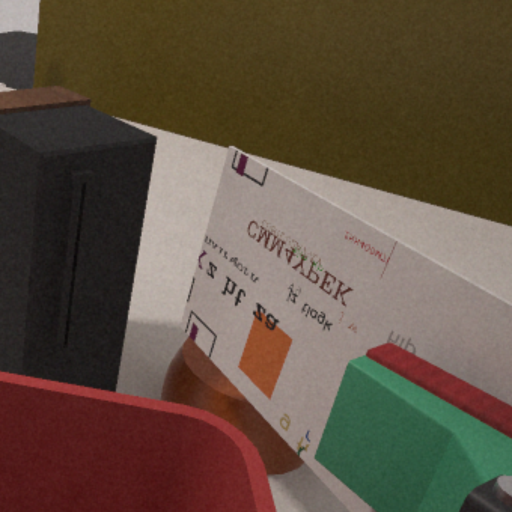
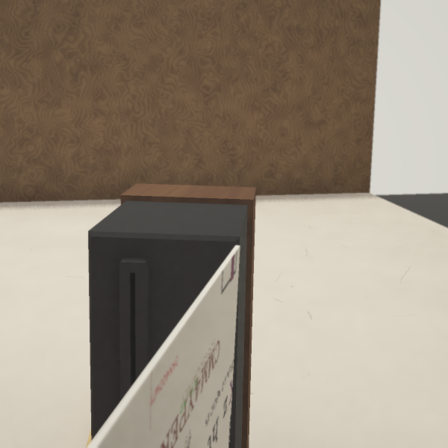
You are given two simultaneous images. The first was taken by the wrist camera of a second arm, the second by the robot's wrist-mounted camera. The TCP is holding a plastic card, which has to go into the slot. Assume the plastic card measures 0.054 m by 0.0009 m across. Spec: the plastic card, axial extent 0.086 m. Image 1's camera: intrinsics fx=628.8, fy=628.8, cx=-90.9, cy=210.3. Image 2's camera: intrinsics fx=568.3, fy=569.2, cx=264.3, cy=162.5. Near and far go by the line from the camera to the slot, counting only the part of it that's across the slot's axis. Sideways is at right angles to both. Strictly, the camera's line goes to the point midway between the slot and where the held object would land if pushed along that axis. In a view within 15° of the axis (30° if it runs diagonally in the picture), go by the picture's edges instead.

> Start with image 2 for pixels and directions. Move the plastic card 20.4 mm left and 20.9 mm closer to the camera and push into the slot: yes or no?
No. That move goes the wrong way. Swing the plastic card's back end 8° right and 4° closer to the camera, pivoting on its leading end. Shift the plastic card 20.4 mm left and 20.9 mm farther from the camera. Then guide it straight in.

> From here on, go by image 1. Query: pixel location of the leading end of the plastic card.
[203, 242]

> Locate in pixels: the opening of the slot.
[74, 270]

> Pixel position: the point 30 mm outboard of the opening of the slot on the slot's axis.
[141, 328]

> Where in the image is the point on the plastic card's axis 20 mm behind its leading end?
[253, 283]

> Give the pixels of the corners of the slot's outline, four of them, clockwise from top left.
[81, 186], [85, 186], [67, 344], [63, 344]

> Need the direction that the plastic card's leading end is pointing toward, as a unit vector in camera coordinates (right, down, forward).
[-0.18, -0.44, 0.88]

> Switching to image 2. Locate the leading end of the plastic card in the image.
[231, 368]

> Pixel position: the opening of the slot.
[133, 378]

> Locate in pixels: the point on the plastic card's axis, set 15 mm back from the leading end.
[212, 410]

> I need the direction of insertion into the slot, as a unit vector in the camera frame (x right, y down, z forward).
[0.02, -0.14, 0.99]

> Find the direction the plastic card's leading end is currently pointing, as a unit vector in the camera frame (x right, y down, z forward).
[0.18, -0.17, 0.97]

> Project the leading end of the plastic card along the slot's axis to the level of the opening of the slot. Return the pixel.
[237, 328]

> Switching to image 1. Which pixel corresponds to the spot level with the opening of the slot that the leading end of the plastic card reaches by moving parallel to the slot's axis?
[156, 213]

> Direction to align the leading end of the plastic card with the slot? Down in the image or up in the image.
Down
